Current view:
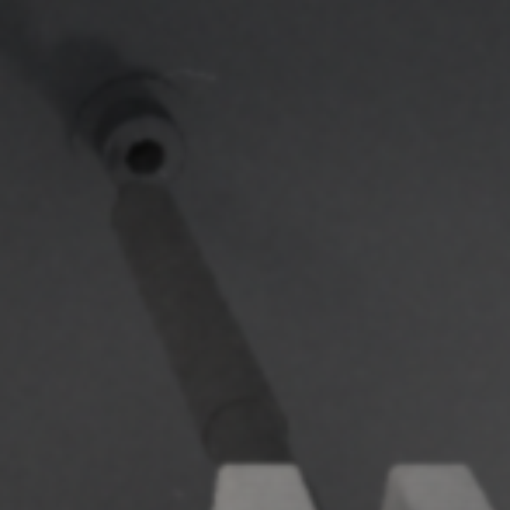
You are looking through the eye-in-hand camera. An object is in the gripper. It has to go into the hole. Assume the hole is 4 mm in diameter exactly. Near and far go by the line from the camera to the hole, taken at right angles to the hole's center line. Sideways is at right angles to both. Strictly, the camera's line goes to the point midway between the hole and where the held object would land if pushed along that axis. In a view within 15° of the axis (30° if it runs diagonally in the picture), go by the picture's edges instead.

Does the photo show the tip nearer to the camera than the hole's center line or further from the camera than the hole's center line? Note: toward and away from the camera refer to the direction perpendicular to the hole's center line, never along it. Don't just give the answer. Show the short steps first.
Tip at x=135, y=194, hole at x=145, y=157
Gap along the axis ≈ 2.8 mm
Pushed straight in, it lands at x=129, y=182
Its miss has a component of 15.5 px further from the camera
Scale that way ≈ 8.98 px/mm
Offset = 15.5 / 8.98 = 1.7 mm
Answer: Further

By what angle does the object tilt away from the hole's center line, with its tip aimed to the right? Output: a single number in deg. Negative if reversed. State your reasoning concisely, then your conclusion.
Tip at x=135, y=194
30 mm back along its center line: x=205, y=347
If it were straight, that would be at x=208, y=347
The difference has a component of 3.4 px to the left
At about 12.31 px/mm, that's 3.4 / 12.31 = 0.3 mm
Its rear end leans asin(0.3 / 30) = 1° that way, so its tip points to the right
Answer: 1

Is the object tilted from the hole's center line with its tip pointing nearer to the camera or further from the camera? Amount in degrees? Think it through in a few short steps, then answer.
Tip at x=135, y=194
30 mm back along its center line: x=205, y=347
If it were straight, that would be at x=208, y=347
The difference has a component of 1.7 px nearer to the camera
At about 10.26 px/mm, that's 1.7 / 10.26 = 0.2 mm
Its rear end leans asin(0.2 / 30) = 0° that way
Answer: 0°
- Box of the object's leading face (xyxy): [117, 178, 152, 210]
